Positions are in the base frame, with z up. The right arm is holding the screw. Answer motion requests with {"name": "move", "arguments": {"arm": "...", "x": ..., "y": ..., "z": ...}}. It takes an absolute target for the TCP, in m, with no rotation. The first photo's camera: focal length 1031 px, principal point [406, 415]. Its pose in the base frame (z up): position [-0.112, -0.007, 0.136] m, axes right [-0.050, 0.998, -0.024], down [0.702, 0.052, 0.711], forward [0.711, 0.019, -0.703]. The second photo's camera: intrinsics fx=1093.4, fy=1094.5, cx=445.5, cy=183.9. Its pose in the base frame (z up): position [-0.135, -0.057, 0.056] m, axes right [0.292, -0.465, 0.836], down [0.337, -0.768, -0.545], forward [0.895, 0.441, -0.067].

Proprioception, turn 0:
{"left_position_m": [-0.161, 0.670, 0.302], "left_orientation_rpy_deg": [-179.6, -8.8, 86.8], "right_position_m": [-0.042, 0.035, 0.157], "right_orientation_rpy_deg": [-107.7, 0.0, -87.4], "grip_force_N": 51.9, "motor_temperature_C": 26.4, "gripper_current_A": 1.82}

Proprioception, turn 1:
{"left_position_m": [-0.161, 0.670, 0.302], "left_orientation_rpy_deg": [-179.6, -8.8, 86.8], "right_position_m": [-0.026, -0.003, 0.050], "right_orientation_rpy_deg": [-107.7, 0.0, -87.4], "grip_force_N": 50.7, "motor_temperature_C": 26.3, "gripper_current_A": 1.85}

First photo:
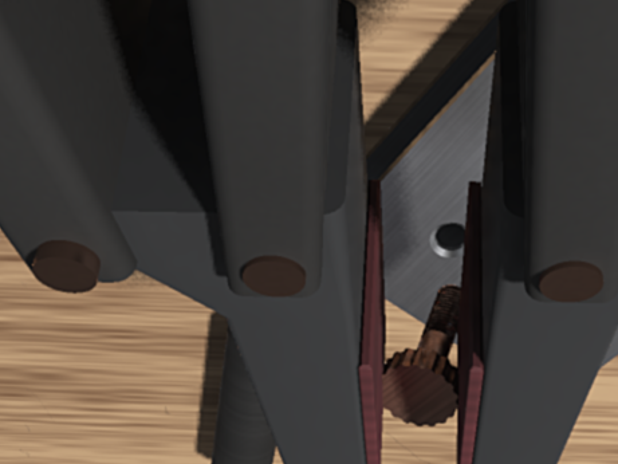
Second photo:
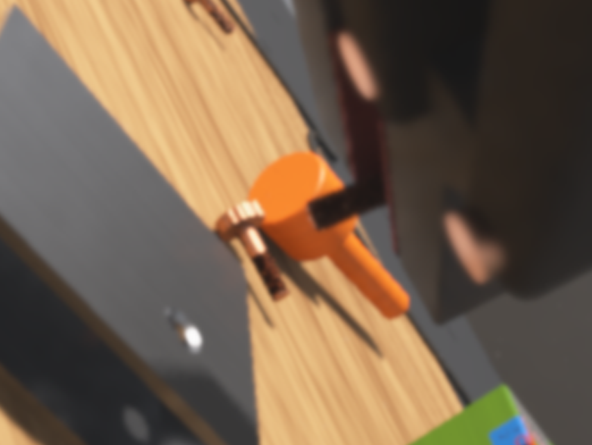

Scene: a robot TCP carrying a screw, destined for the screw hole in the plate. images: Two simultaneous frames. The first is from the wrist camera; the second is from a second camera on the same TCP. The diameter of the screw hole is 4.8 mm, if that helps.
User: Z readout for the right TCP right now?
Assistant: 0.050 m
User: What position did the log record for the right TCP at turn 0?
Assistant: [-0.042, 0.035, 0.157]
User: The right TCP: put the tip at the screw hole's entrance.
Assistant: {"name": "move", "arguments": {"arm": "right", "x": -0.019, "y": -0.002, "z": 0.029}}
